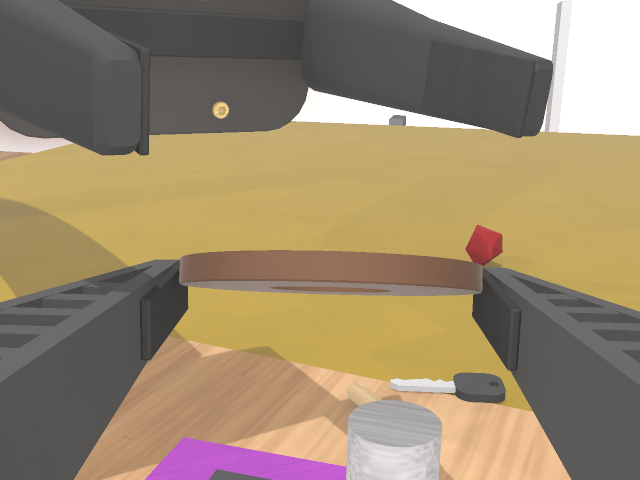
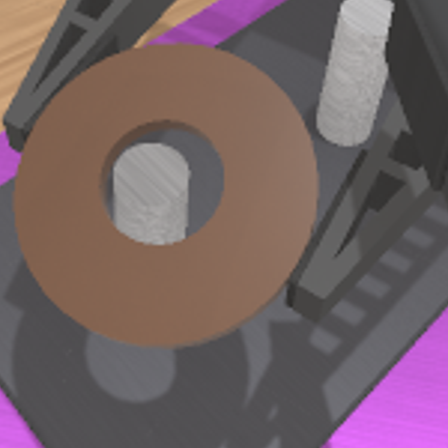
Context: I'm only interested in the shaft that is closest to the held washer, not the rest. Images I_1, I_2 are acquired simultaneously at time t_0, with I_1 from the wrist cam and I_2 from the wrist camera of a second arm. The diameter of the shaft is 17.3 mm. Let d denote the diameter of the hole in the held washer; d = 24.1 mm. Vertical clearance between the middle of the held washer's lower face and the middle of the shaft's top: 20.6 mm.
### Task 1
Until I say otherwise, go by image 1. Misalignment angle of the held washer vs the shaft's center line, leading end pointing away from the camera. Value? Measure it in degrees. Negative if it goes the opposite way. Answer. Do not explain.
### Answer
-21.3

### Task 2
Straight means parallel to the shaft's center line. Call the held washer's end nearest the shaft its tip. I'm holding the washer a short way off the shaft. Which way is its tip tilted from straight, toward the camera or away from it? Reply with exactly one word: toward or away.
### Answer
toward

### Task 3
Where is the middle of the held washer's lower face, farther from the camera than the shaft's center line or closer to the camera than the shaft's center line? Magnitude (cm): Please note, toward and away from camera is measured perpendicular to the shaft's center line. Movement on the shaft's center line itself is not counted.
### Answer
Farther, 1.3 cm

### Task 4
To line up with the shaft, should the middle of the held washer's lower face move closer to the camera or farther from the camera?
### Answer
Closer

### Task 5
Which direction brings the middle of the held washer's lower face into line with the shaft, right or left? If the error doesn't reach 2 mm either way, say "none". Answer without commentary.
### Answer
Right

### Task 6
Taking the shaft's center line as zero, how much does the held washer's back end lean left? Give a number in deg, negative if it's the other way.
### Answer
0.9

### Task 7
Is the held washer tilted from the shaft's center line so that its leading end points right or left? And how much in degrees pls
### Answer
Right, 0.9°

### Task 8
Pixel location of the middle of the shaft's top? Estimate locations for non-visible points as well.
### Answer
(394, 422)

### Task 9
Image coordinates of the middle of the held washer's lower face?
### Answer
(330, 289)

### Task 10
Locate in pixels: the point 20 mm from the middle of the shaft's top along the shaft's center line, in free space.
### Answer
(400, 320)

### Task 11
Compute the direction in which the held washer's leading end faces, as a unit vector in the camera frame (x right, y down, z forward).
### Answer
[-0.03, 0.99, -0.11]

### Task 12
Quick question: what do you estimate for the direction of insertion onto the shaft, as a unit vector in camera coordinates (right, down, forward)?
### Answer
[-0.02, 0.97, 0.26]

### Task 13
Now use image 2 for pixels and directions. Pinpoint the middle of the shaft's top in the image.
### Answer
(151, 173)

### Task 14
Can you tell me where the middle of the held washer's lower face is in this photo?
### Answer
(165, 187)

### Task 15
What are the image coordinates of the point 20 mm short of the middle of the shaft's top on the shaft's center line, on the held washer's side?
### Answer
(152, 115)

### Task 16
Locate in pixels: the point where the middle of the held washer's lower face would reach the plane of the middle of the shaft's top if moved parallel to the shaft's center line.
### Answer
(164, 245)

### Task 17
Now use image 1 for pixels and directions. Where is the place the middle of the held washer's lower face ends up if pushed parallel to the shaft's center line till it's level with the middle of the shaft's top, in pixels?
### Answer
(327, 385)
